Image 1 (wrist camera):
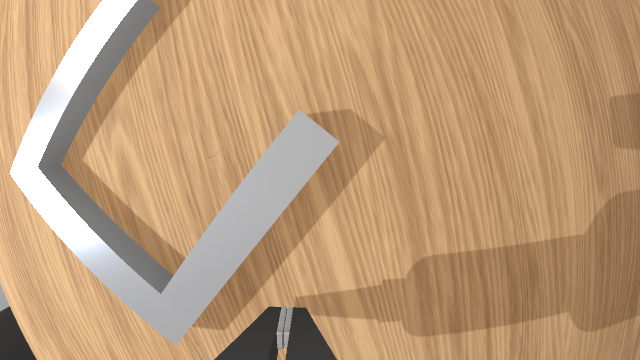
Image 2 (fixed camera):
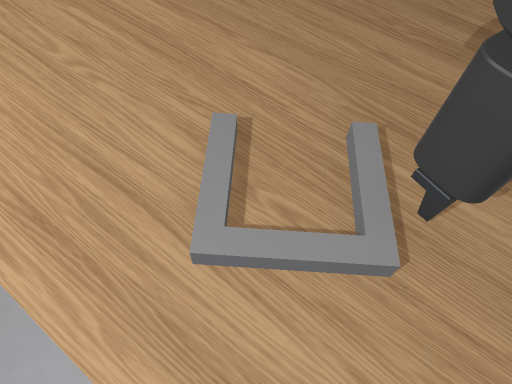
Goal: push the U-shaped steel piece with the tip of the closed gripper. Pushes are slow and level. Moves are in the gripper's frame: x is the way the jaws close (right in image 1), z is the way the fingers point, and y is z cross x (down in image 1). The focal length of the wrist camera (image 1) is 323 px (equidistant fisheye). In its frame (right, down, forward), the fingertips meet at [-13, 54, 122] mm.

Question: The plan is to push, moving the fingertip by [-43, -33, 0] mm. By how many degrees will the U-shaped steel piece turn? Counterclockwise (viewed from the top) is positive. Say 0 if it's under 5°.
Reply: 0
